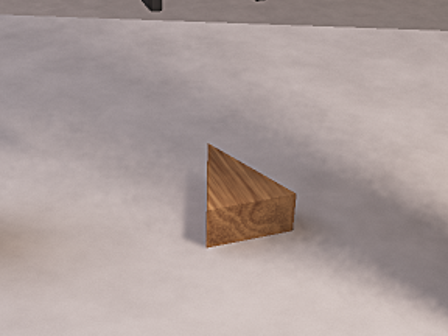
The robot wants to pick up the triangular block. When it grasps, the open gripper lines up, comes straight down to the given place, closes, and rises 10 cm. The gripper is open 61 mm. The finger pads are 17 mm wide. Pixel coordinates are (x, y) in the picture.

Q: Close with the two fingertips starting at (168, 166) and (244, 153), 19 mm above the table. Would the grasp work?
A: Yes.
